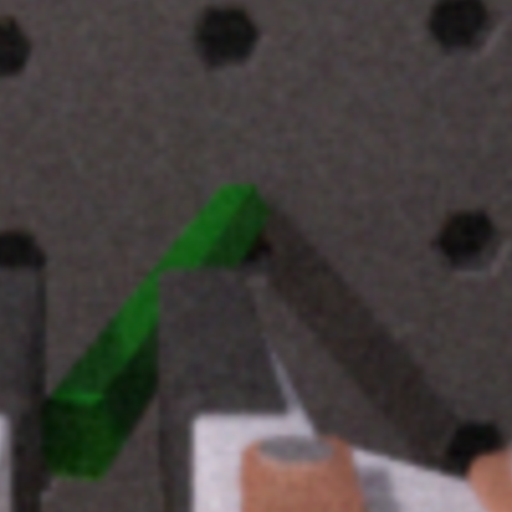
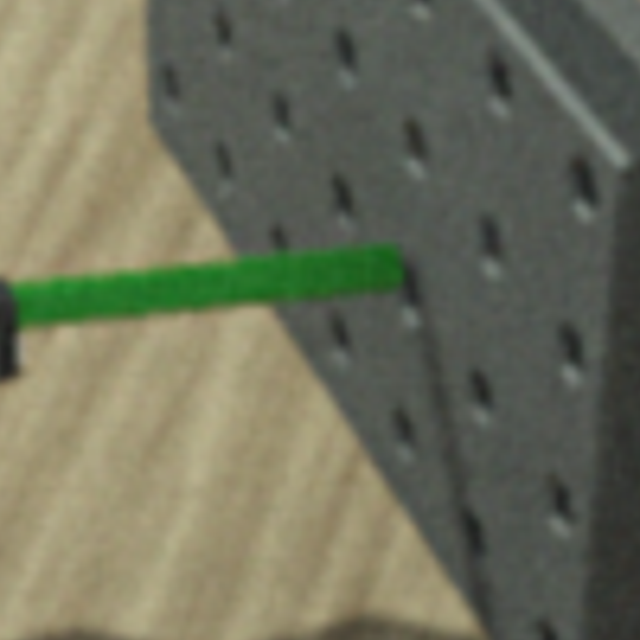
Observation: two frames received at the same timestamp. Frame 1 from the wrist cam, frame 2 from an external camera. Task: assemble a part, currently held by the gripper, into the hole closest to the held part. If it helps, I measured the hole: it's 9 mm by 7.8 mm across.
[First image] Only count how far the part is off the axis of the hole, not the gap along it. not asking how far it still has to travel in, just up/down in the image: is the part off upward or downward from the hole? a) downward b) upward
b

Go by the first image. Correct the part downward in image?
Yes

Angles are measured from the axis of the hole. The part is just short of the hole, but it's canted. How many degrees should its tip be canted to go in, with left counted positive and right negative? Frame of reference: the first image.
+9°

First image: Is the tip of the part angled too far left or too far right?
Too far right
